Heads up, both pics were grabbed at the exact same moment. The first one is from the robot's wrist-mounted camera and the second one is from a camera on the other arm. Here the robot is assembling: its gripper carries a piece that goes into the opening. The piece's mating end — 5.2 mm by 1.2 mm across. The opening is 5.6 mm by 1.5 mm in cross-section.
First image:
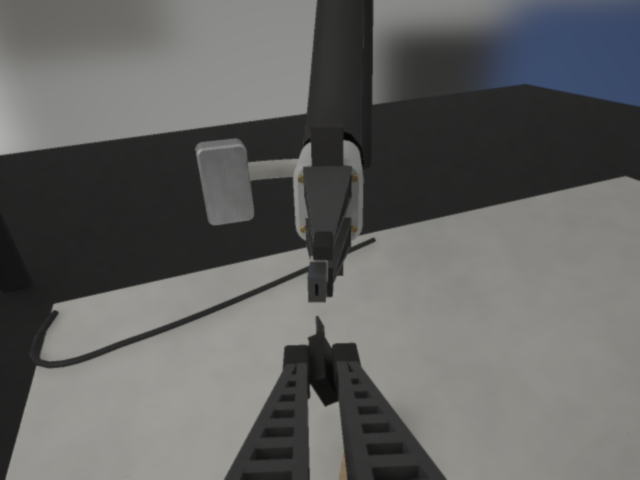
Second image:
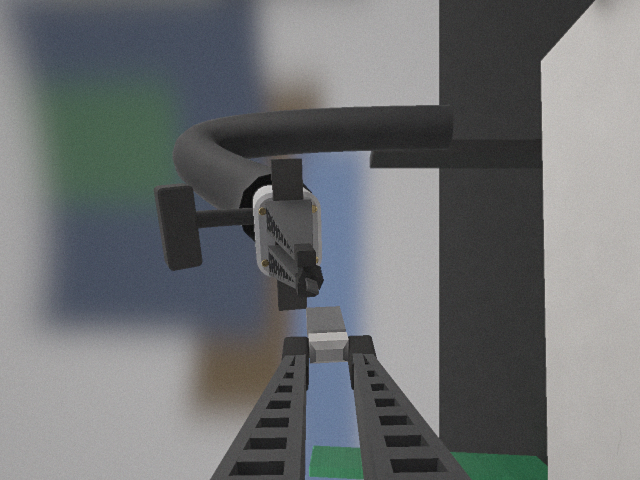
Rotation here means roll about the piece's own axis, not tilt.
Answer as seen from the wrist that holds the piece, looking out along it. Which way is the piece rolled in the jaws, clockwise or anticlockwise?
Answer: Anticlockwise

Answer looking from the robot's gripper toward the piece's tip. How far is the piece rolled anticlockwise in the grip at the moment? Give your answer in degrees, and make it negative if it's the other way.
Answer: +25

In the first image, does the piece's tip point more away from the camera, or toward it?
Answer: Away
